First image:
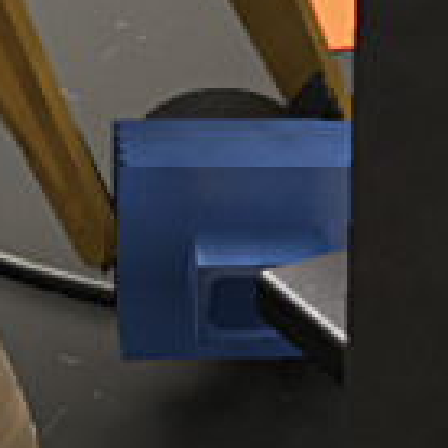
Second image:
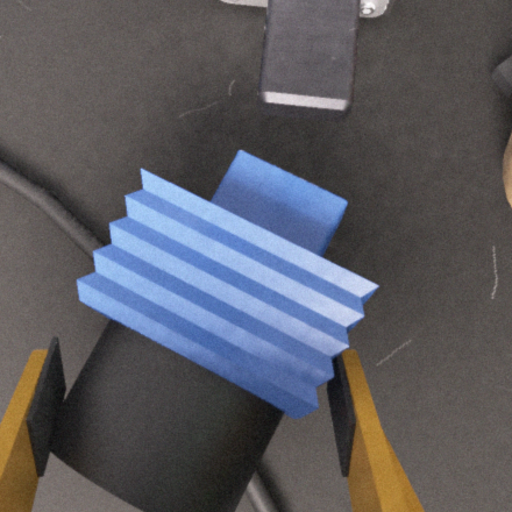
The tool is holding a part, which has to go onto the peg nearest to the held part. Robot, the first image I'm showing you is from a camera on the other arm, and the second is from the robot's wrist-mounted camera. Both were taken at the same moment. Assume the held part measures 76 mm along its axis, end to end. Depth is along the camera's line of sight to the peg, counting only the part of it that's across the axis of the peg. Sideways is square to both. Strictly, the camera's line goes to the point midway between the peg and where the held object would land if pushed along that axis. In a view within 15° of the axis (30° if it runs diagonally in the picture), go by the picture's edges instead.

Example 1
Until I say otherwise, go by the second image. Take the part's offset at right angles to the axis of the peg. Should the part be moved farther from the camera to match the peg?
No
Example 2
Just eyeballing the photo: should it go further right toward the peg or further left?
It should go further right.
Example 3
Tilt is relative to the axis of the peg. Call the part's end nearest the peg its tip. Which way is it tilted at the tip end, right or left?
right
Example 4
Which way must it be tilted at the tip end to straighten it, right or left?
left
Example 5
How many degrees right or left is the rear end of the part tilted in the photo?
21.6° left.
